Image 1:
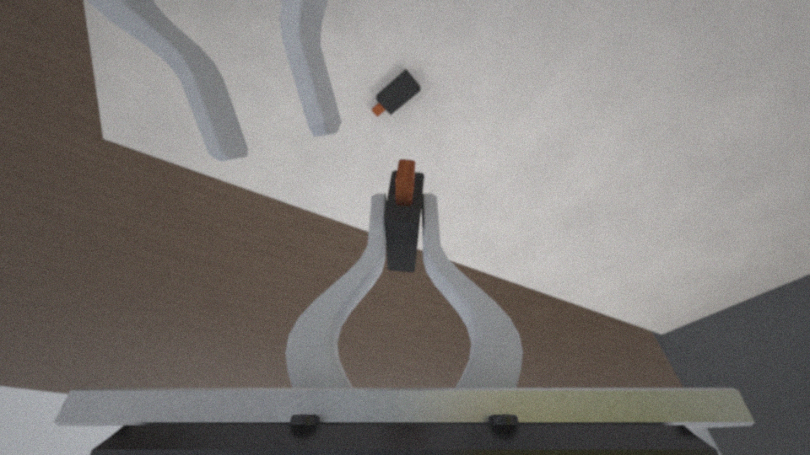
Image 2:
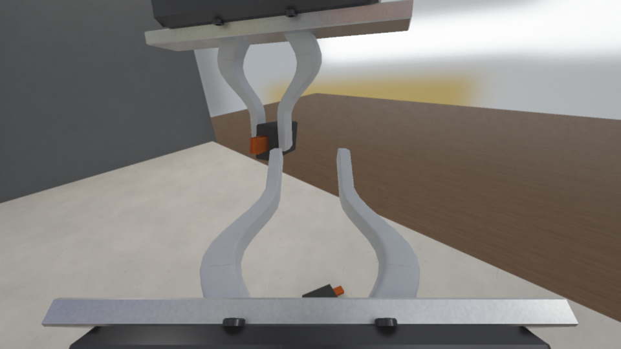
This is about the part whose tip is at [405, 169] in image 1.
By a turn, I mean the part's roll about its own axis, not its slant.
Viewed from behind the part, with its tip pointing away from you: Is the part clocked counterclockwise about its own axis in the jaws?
yes
